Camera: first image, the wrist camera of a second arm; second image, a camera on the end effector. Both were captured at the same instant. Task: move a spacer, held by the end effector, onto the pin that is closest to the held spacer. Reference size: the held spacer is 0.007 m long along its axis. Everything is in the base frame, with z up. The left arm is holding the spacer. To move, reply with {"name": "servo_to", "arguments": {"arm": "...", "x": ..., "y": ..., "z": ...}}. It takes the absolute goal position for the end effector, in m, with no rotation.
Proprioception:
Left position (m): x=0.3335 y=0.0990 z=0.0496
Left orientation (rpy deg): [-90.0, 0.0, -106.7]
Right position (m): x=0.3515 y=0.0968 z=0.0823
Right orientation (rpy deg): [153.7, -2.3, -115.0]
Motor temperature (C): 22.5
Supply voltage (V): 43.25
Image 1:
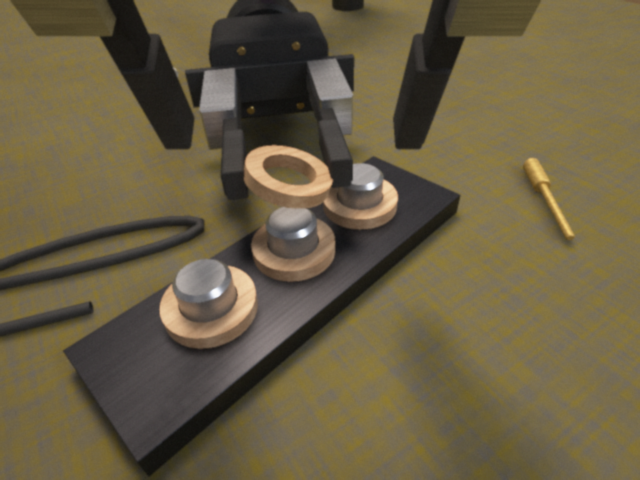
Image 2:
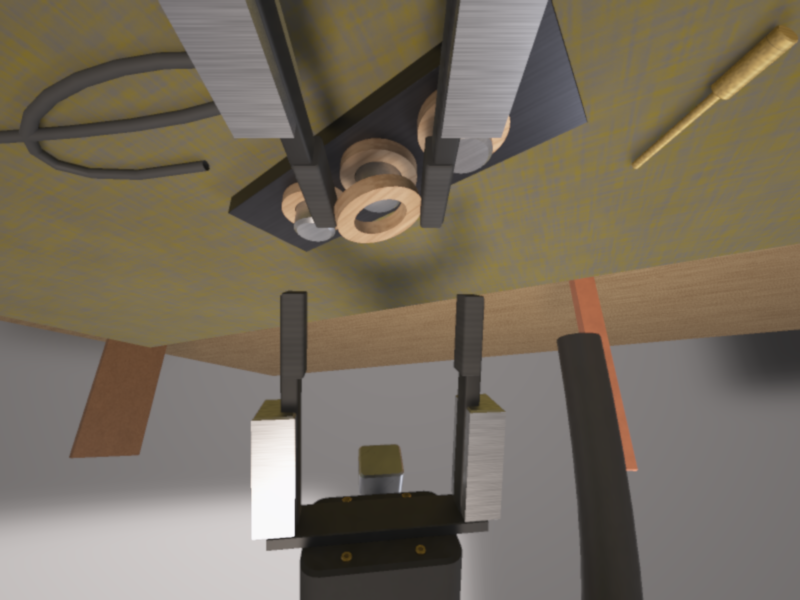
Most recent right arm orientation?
[153.7, -2.3, -115.0]
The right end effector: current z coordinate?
0.0823
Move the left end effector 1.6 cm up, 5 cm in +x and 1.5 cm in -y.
{"name": "servo_to", "arguments": {"arm": "left", "x": 0.3835, "y": 0.0840, "z": 0.0656}}
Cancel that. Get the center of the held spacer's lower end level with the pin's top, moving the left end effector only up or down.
{"name": "servo_to", "arguments": {"arm": "left", "x": 0.3335, "y": 0.0990, "z": 0.0375}}
